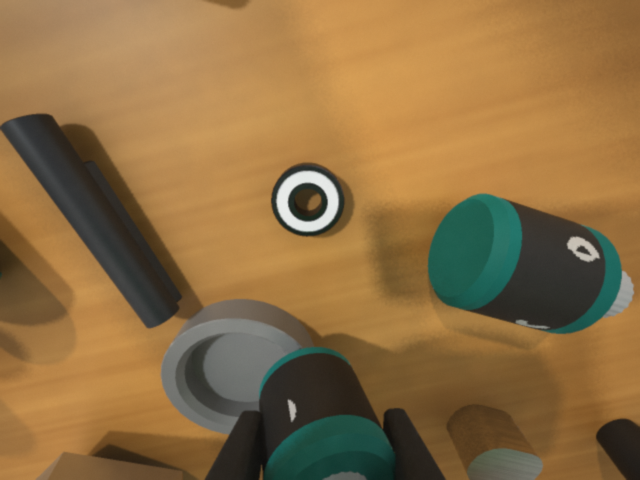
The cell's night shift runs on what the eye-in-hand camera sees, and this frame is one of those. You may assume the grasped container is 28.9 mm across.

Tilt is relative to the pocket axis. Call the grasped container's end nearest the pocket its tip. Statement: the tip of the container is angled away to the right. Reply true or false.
false

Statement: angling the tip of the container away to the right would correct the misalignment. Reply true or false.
true

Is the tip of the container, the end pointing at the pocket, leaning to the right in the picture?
No

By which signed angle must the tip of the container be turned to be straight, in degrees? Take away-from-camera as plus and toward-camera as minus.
-7°

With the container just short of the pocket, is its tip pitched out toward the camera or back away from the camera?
Back away from the camera

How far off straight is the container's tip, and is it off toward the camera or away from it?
7°, away from the camera

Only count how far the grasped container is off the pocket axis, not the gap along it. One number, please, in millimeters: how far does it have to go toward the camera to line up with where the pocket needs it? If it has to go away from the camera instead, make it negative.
-6 mm

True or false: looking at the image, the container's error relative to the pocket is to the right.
True

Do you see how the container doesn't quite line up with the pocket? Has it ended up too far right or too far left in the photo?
It's ended up too far right.
